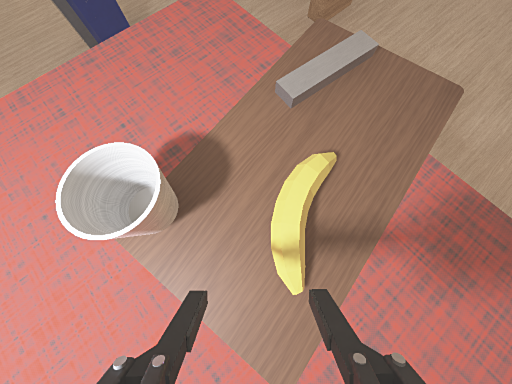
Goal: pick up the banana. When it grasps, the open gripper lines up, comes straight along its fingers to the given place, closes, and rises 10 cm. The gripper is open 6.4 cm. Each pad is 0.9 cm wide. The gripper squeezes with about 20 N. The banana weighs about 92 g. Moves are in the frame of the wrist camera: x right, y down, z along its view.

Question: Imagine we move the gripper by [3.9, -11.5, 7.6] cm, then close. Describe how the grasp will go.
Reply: The fingers miss it, and close on air.

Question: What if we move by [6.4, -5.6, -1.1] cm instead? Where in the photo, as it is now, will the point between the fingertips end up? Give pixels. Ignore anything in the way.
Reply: [367, 210]

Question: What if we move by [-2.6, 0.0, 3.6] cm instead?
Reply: [225, 273]

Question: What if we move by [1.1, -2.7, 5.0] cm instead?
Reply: [269, 236]

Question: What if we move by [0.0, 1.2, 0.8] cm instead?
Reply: [258, 309]
